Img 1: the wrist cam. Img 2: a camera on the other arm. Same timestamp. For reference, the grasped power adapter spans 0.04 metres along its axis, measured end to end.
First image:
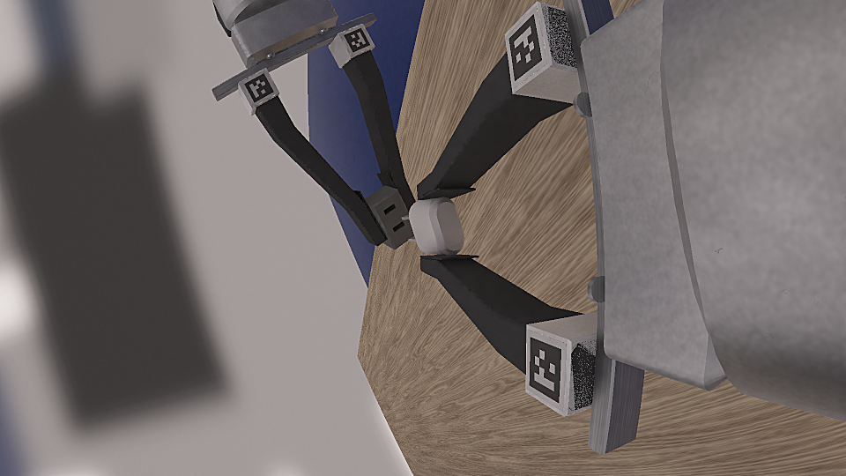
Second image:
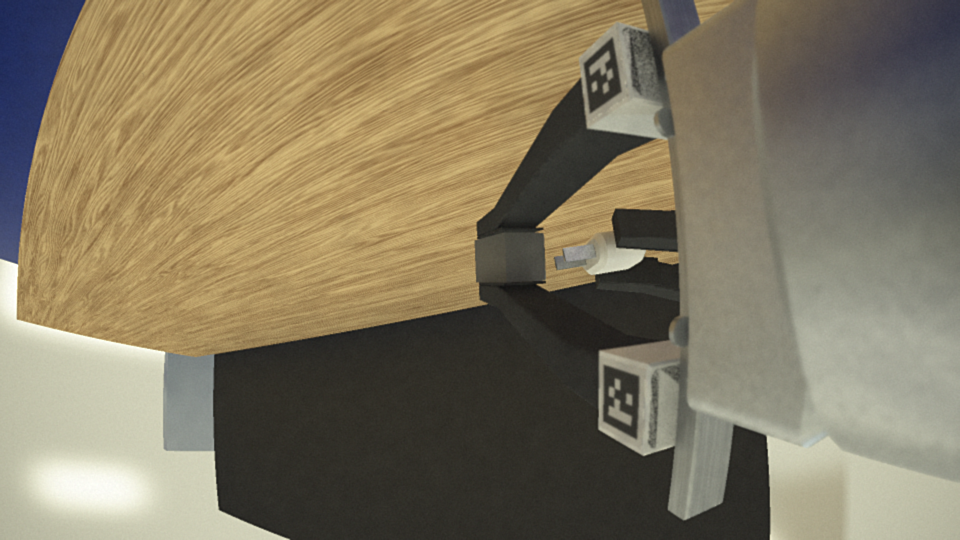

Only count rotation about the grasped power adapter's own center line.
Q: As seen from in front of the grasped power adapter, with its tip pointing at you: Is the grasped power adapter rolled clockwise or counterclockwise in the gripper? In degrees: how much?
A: 18° clockwise
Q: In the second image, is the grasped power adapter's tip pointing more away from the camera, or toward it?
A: toward
